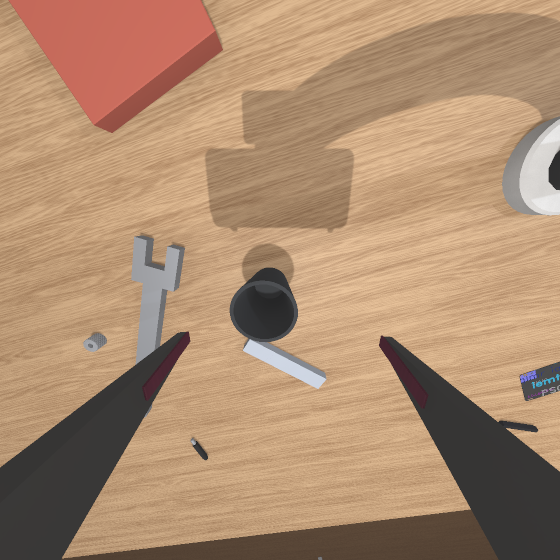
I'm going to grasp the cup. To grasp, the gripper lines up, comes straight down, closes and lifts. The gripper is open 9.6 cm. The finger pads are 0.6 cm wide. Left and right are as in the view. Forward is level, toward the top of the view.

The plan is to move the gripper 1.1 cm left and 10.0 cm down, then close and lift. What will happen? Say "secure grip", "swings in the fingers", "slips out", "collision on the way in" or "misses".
slips out

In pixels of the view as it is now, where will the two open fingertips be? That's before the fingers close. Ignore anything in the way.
[223, 276] and [323, 278]

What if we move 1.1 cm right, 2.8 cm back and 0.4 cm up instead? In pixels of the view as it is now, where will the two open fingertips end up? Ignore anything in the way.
[213, 385] and [395, 390]

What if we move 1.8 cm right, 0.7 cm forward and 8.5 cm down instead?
[250, 274] and [360, 276]
